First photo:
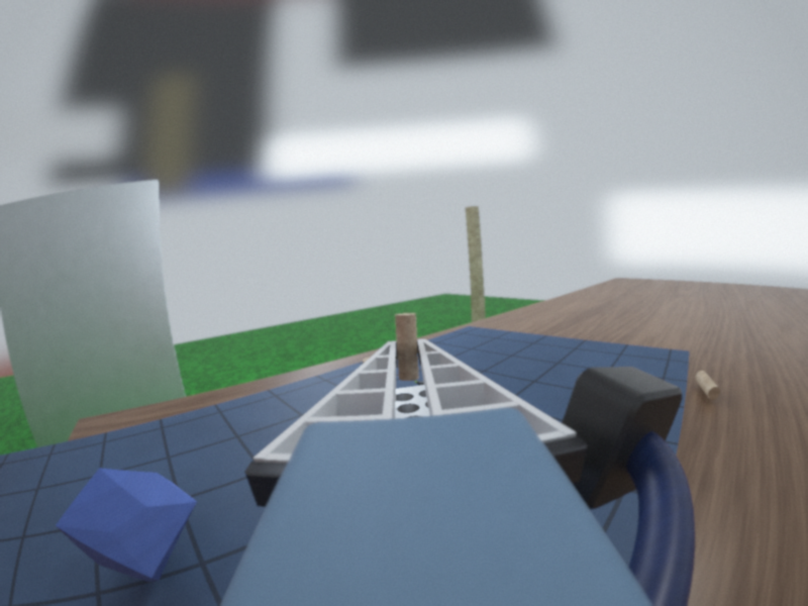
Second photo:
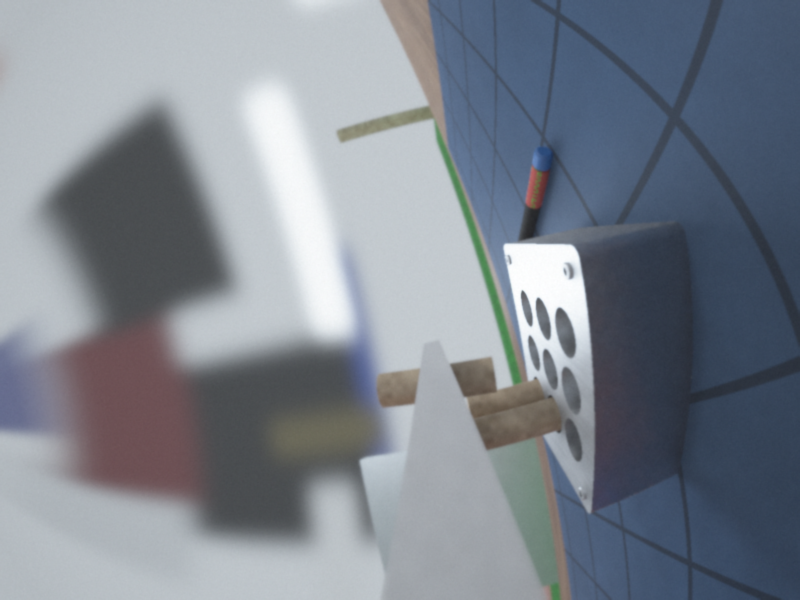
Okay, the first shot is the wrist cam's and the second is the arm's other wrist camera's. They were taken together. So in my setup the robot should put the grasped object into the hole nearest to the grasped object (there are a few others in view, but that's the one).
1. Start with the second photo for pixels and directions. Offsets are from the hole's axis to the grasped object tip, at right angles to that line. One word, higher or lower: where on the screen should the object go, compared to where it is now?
lower
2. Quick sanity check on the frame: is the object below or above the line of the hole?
Above
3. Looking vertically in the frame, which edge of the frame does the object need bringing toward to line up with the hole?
The bottom edge
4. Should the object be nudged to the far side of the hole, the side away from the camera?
No
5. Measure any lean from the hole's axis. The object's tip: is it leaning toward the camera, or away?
toward
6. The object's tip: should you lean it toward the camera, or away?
away
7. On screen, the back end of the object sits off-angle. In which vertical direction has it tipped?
Up
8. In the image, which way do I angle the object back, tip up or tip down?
Tip up
